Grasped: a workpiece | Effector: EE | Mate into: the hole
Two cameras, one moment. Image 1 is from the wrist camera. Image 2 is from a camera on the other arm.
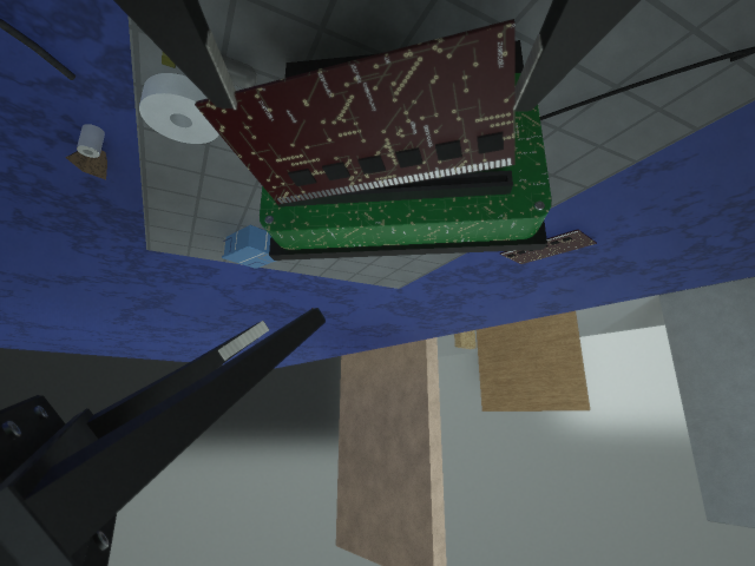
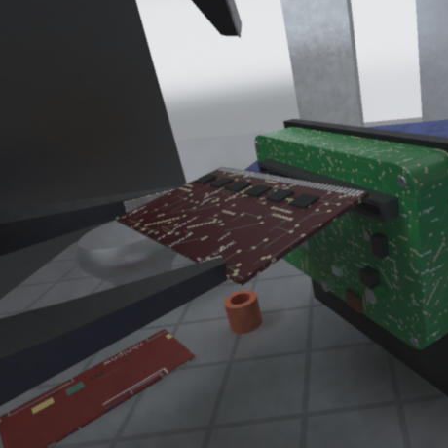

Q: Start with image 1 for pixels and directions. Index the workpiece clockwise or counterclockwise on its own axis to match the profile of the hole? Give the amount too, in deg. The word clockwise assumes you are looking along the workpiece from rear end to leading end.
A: 0 degrees

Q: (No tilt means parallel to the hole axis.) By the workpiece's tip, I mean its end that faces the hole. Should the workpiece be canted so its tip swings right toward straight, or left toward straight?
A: Left

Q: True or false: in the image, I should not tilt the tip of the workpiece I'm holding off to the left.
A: False

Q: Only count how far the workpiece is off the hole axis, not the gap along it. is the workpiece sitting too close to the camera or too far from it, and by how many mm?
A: too close to the camera, 6.4 mm

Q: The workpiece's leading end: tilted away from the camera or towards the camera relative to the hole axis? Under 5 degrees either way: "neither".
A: Towards

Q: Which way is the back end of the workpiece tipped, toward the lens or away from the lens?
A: Away from the lens
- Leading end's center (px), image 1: (387, 184)
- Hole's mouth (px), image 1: (389, 185)
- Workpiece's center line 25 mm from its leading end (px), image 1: (367, 138)
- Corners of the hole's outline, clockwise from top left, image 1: (280, 188), (504, 174), (505, 181), (280, 194)
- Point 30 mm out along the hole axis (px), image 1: (381, 140)
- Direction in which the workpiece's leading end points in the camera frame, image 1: [0.29, 0.43, 0.86]
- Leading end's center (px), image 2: (282, 178)
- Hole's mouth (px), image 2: (307, 185)
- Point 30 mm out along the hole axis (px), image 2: (243, 206)
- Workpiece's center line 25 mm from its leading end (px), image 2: (232, 206)
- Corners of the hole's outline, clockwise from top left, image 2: (260, 166), (377, 206), (378, 215), (261, 172)
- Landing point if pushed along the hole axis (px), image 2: (305, 171)
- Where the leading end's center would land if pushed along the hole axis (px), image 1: (389, 198)
